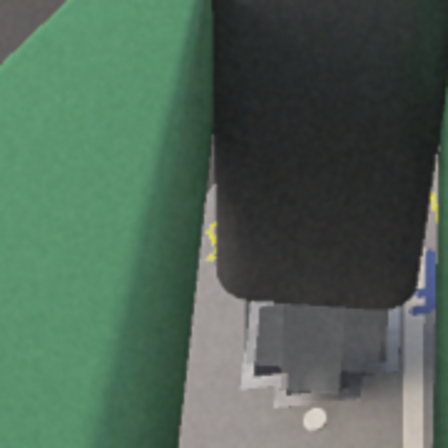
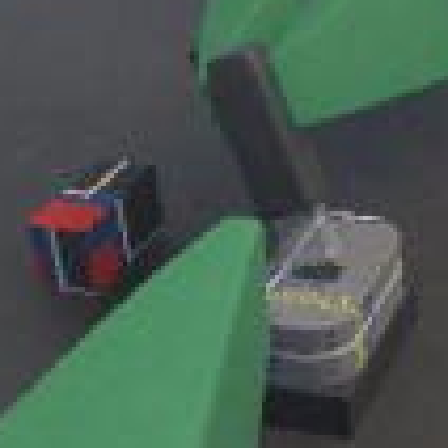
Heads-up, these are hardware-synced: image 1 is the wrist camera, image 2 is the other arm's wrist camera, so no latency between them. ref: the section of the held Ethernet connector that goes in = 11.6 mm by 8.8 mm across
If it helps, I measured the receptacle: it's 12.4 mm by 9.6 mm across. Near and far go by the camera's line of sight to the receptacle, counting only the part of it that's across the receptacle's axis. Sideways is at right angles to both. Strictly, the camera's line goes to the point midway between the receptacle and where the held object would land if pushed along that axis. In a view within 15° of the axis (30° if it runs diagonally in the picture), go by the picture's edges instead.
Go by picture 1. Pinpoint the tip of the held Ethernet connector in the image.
x=313, y=335
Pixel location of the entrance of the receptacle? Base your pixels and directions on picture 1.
x=321, y=333
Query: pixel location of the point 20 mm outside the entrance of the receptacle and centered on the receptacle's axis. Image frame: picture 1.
x=252, y=197
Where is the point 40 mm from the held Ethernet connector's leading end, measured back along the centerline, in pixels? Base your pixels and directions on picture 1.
x=331, y=50
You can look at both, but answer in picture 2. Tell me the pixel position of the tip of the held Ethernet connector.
x=318, y=261
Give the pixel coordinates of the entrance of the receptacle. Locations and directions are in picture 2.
x=316, y=271
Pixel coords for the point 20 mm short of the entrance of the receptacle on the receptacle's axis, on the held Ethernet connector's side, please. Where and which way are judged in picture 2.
x=309, y=200
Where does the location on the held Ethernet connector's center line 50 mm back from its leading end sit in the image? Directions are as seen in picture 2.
x=242, y=74
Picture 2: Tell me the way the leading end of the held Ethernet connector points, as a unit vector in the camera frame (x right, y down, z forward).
[0.34, 0.90, 0.28]
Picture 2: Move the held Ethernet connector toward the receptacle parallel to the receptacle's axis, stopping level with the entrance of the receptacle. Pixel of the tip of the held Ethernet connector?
x=319, y=268
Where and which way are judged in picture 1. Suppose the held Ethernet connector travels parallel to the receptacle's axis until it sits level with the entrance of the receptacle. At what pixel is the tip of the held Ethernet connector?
x=320, y=349
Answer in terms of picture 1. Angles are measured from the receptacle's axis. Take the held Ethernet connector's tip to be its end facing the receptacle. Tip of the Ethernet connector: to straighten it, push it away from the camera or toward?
Toward
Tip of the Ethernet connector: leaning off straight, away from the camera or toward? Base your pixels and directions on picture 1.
Away
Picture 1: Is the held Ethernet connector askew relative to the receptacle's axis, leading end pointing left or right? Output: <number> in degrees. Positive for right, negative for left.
-15.2
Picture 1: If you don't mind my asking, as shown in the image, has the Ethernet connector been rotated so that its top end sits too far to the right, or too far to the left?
Its top end sits 15.2° too far to the right.
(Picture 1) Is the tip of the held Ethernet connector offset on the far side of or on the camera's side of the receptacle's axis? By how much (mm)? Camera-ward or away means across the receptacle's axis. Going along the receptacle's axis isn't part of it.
camera's side, 1.4 mm
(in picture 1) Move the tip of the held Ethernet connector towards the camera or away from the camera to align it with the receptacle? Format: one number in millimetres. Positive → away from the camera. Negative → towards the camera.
1.4
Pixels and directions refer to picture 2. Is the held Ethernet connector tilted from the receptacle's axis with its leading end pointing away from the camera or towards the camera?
towards
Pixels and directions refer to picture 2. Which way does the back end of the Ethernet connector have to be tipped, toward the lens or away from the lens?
Toward the lens
